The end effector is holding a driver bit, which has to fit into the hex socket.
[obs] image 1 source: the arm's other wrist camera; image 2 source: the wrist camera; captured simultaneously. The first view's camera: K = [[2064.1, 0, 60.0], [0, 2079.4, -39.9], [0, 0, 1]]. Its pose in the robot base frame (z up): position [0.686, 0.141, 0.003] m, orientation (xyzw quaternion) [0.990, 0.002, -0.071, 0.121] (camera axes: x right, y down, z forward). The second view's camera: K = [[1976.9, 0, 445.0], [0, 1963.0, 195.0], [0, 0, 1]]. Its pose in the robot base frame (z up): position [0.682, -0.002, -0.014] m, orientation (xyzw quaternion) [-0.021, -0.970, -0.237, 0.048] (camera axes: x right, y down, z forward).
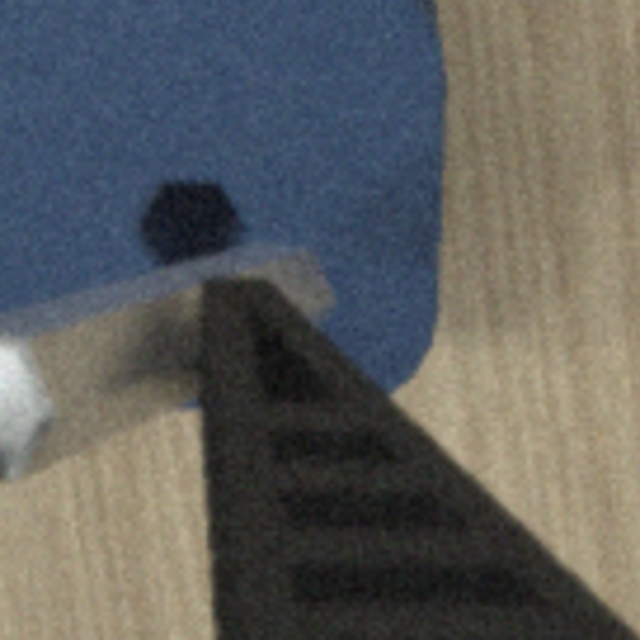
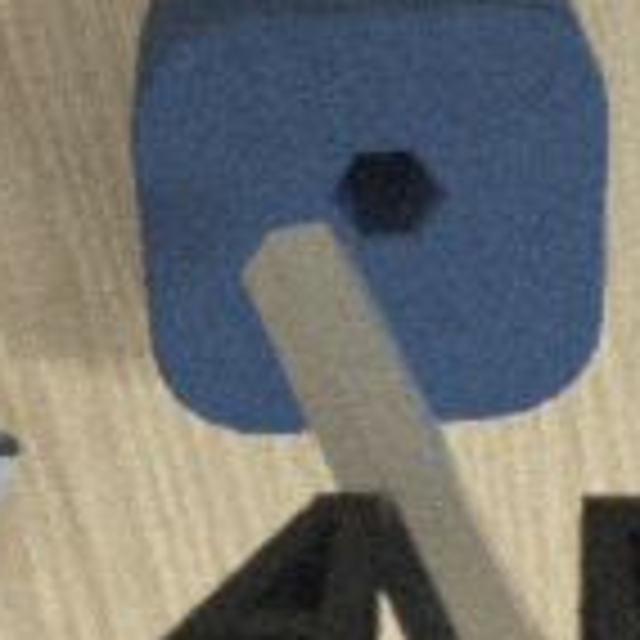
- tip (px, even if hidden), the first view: (283, 293)
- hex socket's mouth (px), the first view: (192, 229)
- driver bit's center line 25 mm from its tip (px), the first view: (175, 333)
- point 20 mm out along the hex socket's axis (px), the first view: (171, 325)
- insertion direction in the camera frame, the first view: [0.14, -0.24, 0.96]
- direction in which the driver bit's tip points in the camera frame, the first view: [0.40, 0.04, 0.92]
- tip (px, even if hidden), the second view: (293, 257)
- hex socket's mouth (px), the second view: (385, 197)
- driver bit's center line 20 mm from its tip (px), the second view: (379, 437)
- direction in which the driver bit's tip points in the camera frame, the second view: [-0.36, -0.64, 0.68]
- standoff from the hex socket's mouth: 11.0 mm
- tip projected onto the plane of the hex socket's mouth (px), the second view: (289, 194)
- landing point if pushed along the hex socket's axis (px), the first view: (288, 242)

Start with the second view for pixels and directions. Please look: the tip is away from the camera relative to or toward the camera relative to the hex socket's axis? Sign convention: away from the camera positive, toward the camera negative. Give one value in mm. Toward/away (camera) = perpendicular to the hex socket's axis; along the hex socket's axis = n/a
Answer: -1.3

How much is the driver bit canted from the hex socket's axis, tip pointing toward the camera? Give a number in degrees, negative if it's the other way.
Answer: 16.8

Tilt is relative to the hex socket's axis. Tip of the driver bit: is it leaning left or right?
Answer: Left.

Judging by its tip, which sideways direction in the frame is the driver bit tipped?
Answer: Left
